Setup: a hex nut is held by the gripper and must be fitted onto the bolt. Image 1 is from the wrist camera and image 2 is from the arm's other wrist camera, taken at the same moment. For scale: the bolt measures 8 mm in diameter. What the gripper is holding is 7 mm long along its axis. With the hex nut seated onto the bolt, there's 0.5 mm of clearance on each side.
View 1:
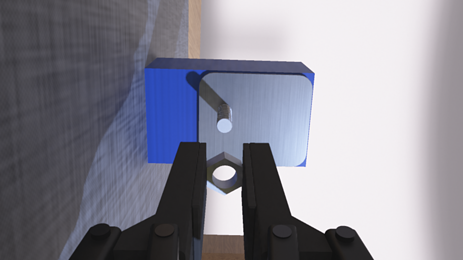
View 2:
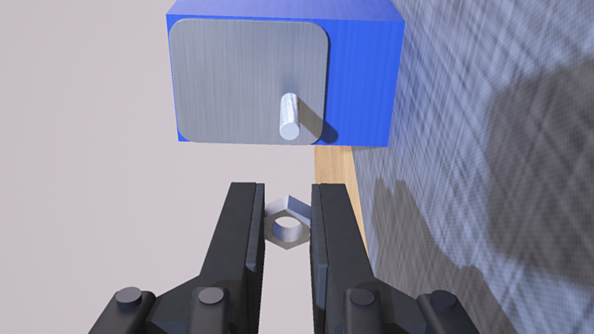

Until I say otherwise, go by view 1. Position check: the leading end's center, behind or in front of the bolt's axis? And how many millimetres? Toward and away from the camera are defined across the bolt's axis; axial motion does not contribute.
0.2 mm behind
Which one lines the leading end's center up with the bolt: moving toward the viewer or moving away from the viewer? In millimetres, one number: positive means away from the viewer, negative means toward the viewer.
-0.2
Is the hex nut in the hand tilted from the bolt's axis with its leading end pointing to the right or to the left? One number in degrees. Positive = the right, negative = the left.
-3
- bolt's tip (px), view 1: (224, 125)
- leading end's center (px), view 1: (223, 169)
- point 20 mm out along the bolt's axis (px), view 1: (224, 139)
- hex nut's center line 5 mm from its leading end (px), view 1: (224, 175)
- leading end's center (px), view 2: (288, 215)
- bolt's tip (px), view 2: (289, 131)
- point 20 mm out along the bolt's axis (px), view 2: (289, 158)
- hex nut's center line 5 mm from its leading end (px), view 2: (287, 225)
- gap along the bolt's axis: 53.3 mm
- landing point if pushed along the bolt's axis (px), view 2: (289, 131)
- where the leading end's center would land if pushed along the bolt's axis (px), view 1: (224, 126)
